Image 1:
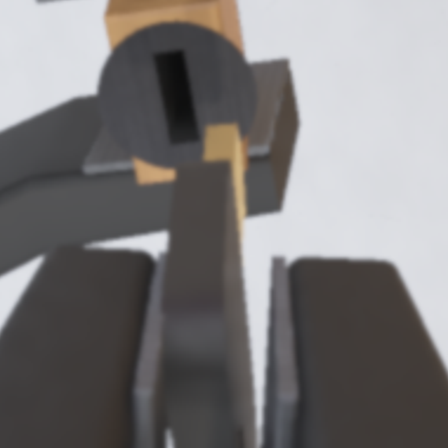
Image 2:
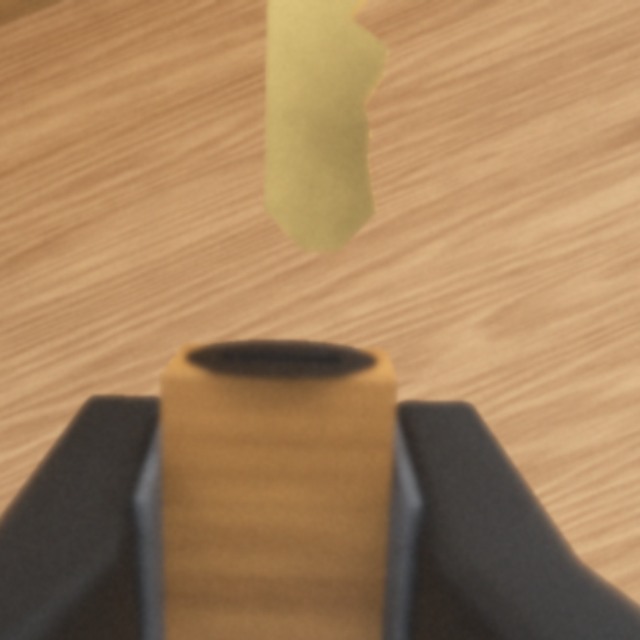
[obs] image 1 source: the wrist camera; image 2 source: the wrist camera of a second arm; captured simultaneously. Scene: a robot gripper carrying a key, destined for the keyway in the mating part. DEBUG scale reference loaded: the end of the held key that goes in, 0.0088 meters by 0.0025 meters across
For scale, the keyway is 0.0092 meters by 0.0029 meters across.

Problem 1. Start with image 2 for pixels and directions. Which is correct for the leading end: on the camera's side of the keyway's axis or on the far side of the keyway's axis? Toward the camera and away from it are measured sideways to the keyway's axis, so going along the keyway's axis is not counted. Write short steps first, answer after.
Image 2: leading end at (321, 250), keyway at (281, 358)
Image 1: leading end at (227, 156), keyway at (177, 98)
Let g be the gap along the axis, d the offset away from image 2's camera, and s the offset to the right in image 2
s ≈ 2.8 mm
In image 2 it looks 8.4 mm out along the axis: 0.98 g + 0.2 d = 8.4
In image 1 it looks 5.0 mm across the axis (right is positive): 0.95 d + 0.3 s = 5.0
Solving: g = 7.7 mm, d = 4.4 mm
=> Far side
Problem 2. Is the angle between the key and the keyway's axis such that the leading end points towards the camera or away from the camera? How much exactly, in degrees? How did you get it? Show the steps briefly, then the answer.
If it were straight, the key would be seen about 85° from end-on
It's seen about 85° from end-on
Its rear end leans 85 - 85 = 0°
=> 0°
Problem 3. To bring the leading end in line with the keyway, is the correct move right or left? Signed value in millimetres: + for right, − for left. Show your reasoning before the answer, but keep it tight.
Leading end at (321, 250), keyway at (281, 358)
Gap along the axis ≈ 7.7 mm
Pushed straight in, it lands at (318, 348)
Its miss has a component of 36.4 px right
Scale that way ≈ 12.83 px/mm
Offset = 36.4 / 12.83 = 2.8 mm
=> -2.8
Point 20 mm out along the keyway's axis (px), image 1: (164, 202)
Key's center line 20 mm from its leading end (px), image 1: (221, 276)
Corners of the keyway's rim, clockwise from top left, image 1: (152, 53), (184, 48), (201, 141), (170, 145)
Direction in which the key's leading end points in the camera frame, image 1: [0.02, -0.56, 0.83]
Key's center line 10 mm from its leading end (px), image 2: (326, 112)
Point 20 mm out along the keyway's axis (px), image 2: (288, 74)
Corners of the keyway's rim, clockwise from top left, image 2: (223, 352), (341, 356), (342, 363), (219, 360)
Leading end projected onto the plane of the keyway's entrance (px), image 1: (228, 119)
